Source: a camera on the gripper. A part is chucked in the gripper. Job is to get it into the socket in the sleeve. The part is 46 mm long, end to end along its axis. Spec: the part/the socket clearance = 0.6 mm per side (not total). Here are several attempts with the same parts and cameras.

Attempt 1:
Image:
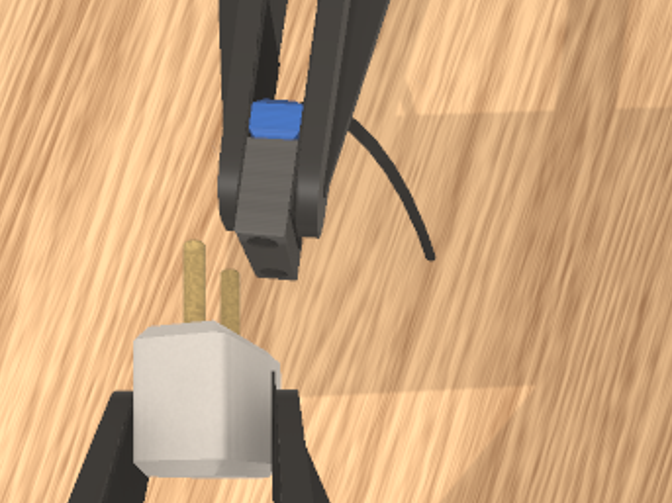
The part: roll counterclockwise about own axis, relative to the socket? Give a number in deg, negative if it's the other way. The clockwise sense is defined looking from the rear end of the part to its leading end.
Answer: +11
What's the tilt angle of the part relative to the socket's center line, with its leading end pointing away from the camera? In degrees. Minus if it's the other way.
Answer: +2
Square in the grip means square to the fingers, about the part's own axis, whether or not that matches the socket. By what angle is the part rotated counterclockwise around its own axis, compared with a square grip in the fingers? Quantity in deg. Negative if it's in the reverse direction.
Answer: +19
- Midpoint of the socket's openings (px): (268, 259)
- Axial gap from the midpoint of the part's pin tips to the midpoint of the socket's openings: 1.0 mm

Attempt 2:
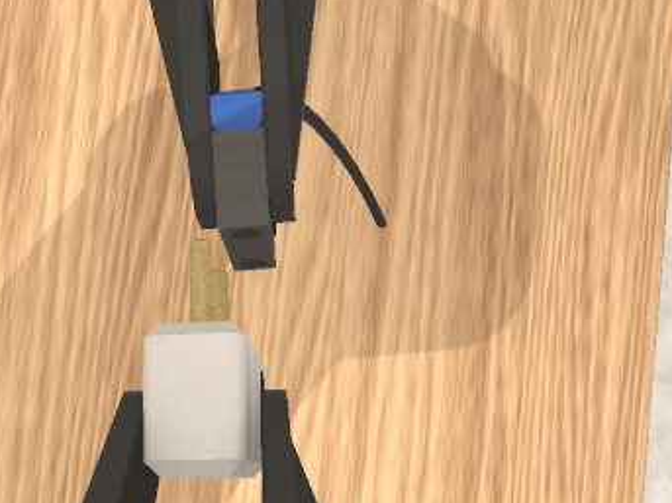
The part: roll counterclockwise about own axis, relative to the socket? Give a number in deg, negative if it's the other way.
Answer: +3
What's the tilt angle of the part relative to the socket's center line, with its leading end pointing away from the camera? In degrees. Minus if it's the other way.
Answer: +2
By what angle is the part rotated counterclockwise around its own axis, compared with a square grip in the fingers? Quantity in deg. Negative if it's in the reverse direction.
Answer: +7
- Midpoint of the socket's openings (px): (249, 250)
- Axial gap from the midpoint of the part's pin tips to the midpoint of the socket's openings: 0.6 mm

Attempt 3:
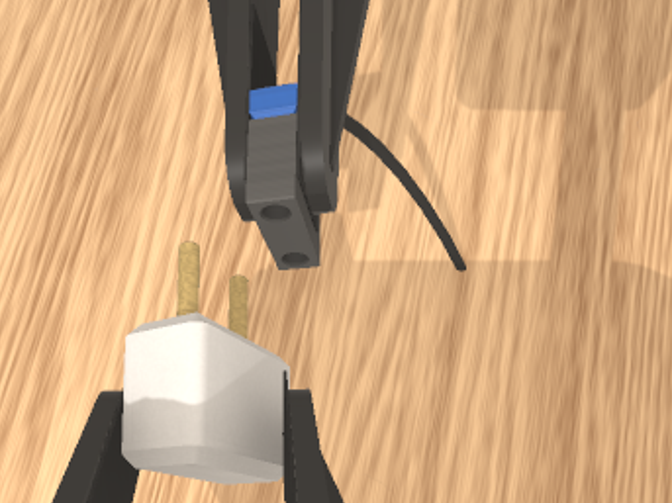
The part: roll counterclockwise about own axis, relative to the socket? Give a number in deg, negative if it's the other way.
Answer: +15
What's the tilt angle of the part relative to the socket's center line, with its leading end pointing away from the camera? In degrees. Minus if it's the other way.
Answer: -3
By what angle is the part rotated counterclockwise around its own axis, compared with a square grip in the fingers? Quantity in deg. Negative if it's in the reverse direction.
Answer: +30
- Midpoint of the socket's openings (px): (285, 238)
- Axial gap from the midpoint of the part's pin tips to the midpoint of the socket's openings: 4.2 mm

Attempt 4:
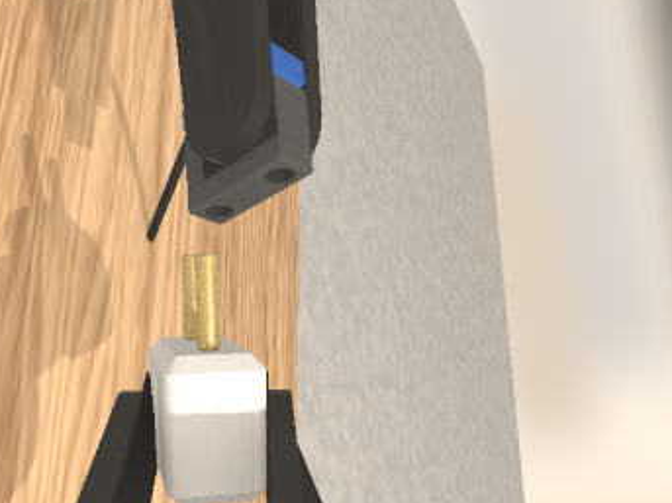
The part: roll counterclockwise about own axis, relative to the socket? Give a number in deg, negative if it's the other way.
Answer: +33
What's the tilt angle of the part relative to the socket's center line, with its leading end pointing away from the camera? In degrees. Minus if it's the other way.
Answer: -23
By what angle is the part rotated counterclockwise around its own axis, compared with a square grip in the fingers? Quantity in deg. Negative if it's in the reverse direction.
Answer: -13
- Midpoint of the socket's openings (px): (248, 195)
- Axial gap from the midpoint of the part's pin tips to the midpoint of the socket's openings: 17.6 mm

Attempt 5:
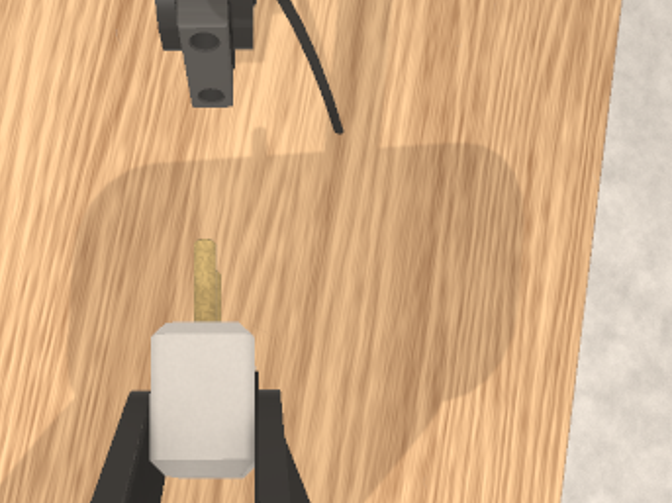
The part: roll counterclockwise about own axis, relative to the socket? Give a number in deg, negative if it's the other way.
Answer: 0
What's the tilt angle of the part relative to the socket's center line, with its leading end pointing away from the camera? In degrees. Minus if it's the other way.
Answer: 0
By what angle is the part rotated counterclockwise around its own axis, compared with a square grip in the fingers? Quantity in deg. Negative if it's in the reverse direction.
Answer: 0
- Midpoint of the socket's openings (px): (208, 71)
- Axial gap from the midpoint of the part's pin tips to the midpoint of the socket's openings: 41.3 mm

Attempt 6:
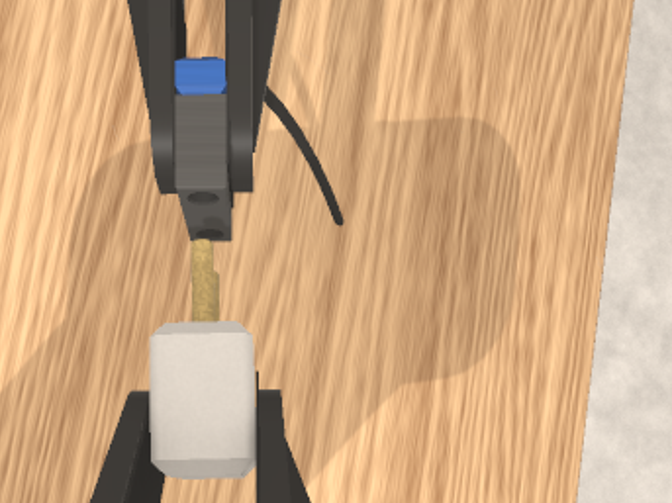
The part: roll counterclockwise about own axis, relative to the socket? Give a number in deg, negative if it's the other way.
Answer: 0
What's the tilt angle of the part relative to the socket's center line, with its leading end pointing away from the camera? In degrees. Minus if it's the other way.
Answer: 0
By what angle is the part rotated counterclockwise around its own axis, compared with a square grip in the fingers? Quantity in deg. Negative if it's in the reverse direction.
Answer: 0
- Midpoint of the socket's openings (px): (206, 217)
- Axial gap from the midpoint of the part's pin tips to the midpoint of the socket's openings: 8.6 mm

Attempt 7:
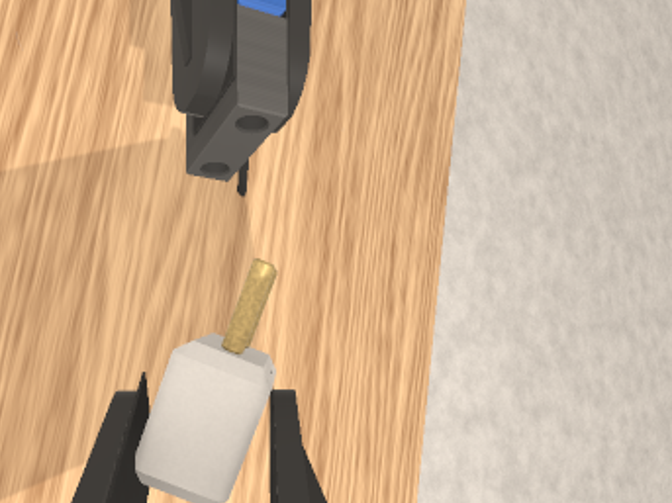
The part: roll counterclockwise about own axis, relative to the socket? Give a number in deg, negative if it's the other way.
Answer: +24
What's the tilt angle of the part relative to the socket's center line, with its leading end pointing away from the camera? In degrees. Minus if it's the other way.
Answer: -17
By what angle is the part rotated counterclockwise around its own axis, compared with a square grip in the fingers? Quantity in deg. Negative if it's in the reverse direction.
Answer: +3
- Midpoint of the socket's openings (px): (232, 148)
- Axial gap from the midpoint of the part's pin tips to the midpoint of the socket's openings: 22.3 mm
